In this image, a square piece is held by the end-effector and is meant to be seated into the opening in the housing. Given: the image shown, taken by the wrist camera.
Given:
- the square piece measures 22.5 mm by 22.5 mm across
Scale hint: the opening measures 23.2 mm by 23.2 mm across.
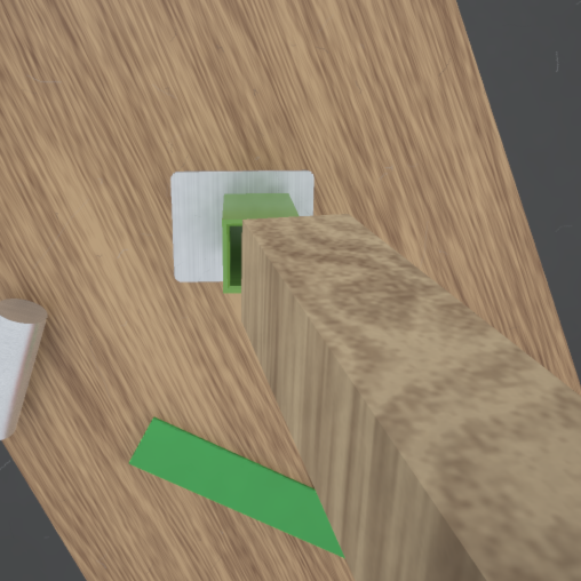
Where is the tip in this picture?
[294, 267]
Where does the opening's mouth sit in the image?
[261, 256]
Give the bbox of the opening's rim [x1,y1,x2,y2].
[229, 225, 293, 286]
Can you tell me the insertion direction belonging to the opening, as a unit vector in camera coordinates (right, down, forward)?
[0.00, -0.24, 0.97]
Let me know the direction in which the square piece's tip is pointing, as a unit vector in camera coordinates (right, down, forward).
[-0.19, -0.31, 0.93]
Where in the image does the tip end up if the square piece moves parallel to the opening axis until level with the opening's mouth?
[268, 187]
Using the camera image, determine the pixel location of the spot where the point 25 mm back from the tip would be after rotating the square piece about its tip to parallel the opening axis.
[309, 316]
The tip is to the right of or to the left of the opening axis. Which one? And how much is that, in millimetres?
2.4 mm right
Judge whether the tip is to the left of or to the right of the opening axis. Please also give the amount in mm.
2.4 mm right
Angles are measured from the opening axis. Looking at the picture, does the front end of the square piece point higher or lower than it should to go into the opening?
higher
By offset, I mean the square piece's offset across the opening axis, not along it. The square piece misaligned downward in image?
No
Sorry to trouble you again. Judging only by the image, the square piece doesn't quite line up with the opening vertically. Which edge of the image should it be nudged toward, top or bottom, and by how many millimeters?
Bottom, 25.8 mm
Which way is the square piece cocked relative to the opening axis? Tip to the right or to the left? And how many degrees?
11.1° left
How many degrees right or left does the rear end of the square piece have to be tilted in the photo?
11.1° left.
